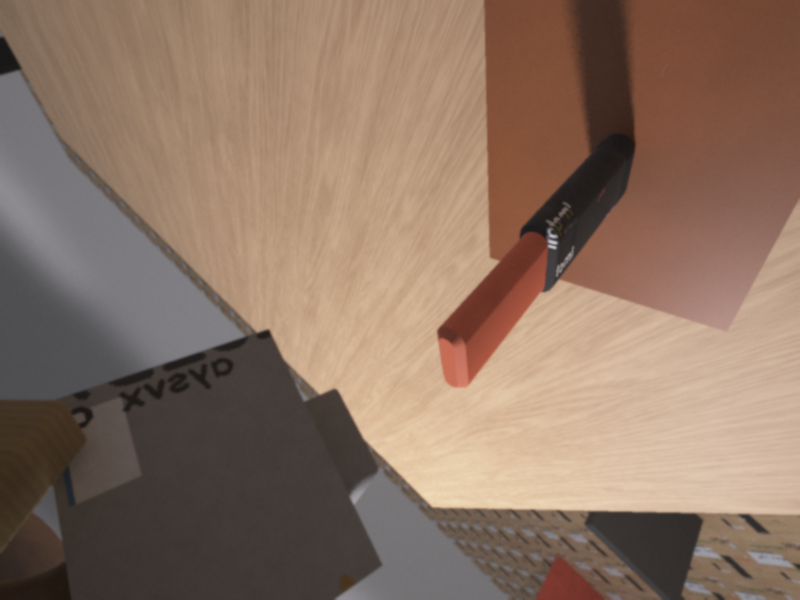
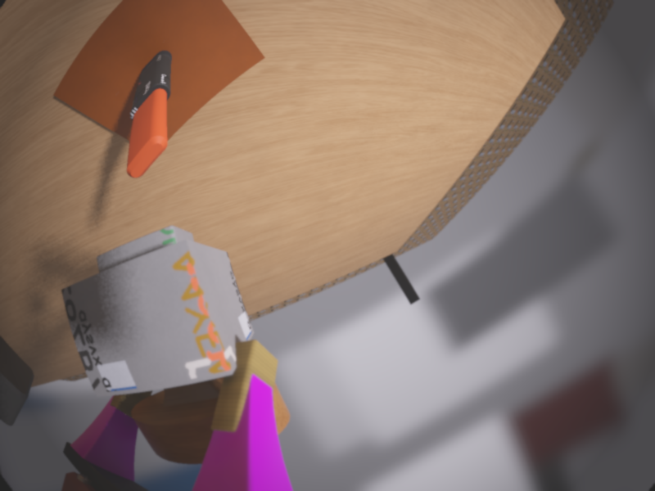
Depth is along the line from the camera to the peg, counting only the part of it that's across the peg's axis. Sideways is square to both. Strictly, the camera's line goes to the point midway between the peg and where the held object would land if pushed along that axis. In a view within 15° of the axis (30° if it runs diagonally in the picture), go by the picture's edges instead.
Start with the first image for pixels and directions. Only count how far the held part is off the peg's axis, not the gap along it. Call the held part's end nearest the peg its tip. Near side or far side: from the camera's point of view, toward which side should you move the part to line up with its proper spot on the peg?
Far side
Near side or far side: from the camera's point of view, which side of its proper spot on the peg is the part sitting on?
Near side
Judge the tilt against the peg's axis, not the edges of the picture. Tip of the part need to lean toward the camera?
Yes
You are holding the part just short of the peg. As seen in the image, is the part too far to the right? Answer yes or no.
No
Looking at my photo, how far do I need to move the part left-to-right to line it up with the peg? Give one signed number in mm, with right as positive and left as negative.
+4.6 mm
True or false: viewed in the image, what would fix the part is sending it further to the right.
True
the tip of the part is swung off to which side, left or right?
right
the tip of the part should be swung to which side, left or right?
left
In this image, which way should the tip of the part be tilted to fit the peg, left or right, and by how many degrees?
Left, 20 degrees
